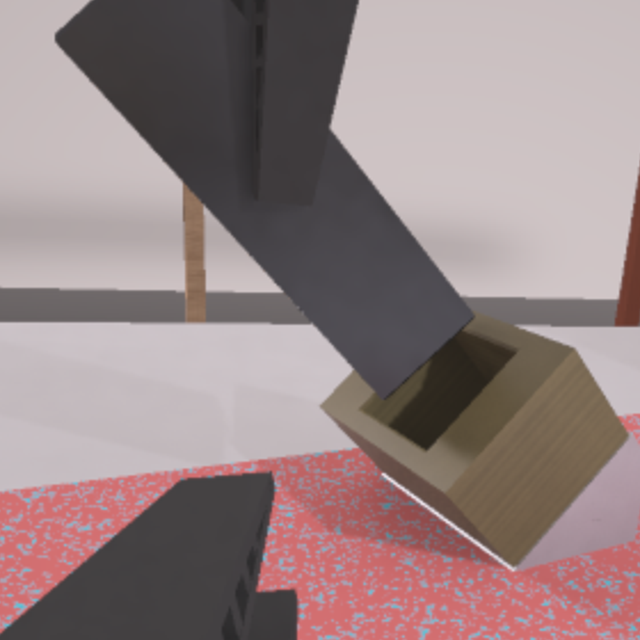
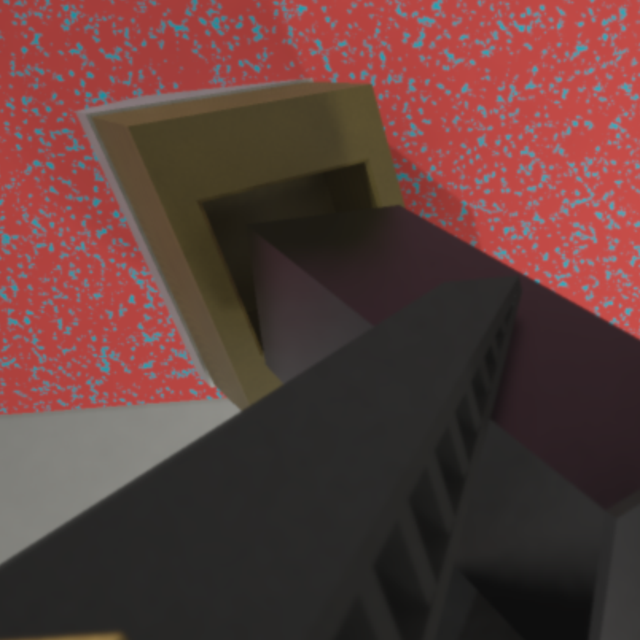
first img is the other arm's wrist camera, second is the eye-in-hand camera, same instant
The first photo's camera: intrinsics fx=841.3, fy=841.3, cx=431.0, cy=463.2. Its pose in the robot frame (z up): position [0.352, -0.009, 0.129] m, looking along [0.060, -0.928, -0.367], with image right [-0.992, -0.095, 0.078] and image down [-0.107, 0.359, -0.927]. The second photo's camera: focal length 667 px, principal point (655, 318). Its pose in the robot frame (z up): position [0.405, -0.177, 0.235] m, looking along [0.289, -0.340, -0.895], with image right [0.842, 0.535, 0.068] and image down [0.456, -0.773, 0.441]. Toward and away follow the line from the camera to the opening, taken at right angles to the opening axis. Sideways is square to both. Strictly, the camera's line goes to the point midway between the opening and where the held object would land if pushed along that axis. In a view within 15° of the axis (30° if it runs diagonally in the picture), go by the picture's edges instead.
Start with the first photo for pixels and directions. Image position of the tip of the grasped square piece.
(411, 345)
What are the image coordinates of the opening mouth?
(434, 381)
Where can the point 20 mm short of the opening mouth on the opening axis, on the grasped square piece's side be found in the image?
(402, 340)
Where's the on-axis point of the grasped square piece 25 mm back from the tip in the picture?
(363, 288)
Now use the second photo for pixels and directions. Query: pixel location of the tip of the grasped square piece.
(332, 280)
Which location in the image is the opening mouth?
(315, 255)
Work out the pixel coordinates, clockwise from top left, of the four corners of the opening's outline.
(202, 203), (366, 162), (404, 296), (263, 352)
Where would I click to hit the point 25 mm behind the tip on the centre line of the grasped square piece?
(377, 316)
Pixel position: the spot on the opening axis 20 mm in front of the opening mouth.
(346, 269)
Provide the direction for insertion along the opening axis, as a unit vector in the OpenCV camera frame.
[-0.73, -0.24, 0.64]
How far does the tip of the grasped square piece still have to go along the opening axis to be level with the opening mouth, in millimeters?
13.8 mm
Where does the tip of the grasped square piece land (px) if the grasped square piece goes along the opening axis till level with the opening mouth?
(311, 270)
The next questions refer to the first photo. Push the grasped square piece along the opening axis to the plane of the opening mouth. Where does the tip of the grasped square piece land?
(433, 372)
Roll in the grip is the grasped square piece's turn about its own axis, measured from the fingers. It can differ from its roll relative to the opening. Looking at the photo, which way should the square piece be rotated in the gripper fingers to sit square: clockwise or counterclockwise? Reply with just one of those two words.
counterclockwise
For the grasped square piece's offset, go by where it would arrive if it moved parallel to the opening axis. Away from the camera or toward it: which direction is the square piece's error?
Away from the camera.
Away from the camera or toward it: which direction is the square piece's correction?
Toward the camera.
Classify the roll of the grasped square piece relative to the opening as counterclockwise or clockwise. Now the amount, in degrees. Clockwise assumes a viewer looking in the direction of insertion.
9° clockwise
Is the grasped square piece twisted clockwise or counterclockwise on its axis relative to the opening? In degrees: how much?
9° clockwise
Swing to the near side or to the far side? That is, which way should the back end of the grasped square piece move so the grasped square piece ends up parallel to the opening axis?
Near side
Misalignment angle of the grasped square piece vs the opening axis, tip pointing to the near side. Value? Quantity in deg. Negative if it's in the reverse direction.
9
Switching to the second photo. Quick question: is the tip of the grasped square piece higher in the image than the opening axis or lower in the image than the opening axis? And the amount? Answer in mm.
4.4 mm lower
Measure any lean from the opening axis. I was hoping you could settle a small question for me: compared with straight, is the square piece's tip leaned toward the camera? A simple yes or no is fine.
Yes
